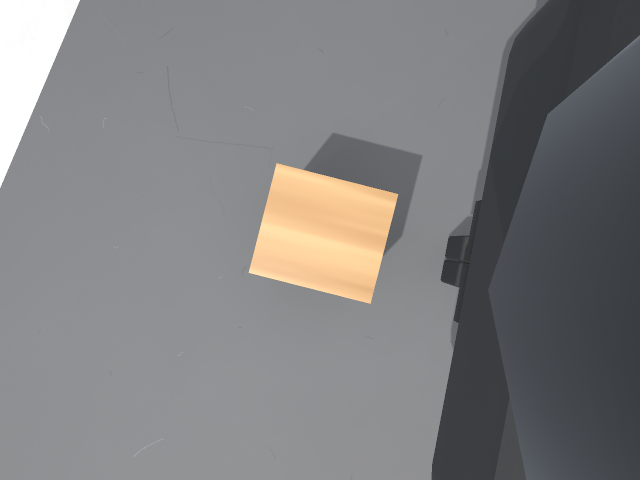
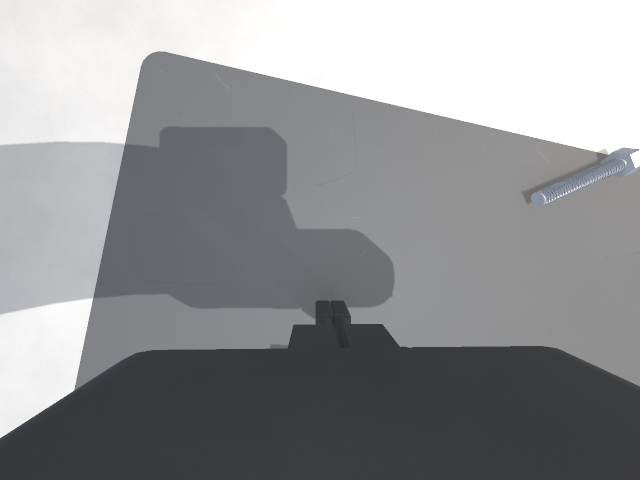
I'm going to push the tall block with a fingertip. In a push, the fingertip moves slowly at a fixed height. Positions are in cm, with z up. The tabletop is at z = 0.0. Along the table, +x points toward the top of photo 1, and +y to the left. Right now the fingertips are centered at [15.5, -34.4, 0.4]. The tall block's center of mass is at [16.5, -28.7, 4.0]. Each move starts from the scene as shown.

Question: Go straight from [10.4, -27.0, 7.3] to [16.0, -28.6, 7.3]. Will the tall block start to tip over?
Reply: Yes

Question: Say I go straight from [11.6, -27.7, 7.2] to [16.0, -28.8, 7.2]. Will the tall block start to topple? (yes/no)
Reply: yes
